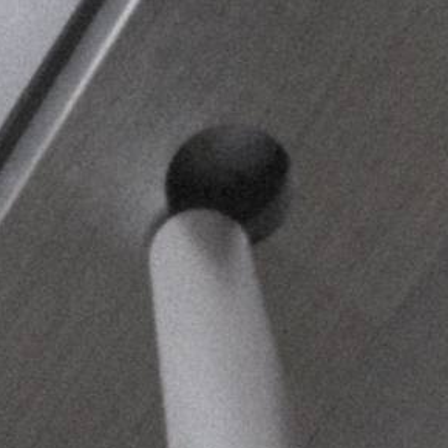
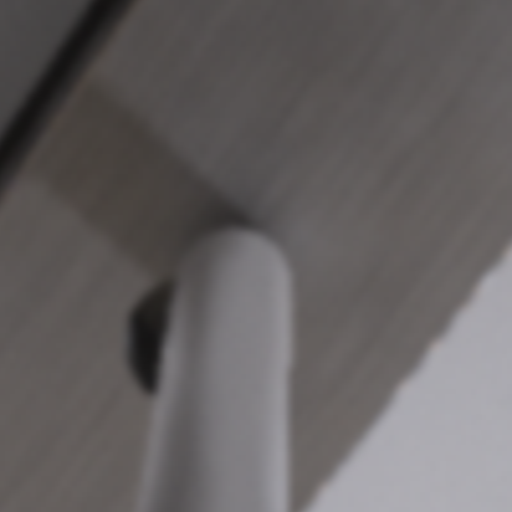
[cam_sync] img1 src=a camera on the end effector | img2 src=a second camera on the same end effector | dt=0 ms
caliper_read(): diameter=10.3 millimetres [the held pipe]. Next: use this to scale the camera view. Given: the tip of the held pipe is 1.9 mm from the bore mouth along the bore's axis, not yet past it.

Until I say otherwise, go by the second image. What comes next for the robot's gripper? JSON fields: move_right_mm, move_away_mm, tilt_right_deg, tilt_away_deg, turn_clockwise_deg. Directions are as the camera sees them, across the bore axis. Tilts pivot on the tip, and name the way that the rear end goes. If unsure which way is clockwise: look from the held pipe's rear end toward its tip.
{"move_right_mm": -3.0, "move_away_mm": 6.9, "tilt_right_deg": 0, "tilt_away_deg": 2, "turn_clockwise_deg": 0}
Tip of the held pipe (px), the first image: (200, 257)
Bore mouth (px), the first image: (230, 187)
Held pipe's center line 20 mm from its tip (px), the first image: (216, 347)
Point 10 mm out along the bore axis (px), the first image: (239, 220)
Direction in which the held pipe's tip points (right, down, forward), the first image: [-0.01, -0.25, 0.97]
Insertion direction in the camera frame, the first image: [0.00, -0.21, 0.98]
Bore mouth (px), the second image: (195, 344)
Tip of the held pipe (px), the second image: (233, 283)
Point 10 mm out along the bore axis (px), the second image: (191, 380)
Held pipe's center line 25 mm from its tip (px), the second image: (225, 363)
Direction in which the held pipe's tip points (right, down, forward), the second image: [0.02, -0.37, 0.93]
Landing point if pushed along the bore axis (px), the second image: (233, 276)
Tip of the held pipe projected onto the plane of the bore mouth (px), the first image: (199, 250)
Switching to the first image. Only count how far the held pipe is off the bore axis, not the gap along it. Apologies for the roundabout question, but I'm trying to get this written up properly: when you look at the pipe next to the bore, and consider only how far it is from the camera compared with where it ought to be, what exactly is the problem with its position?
It's too far from the camera
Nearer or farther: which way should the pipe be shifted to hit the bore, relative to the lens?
Nearer
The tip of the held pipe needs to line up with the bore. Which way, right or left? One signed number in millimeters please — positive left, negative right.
-5
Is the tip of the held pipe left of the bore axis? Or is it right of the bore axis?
Left
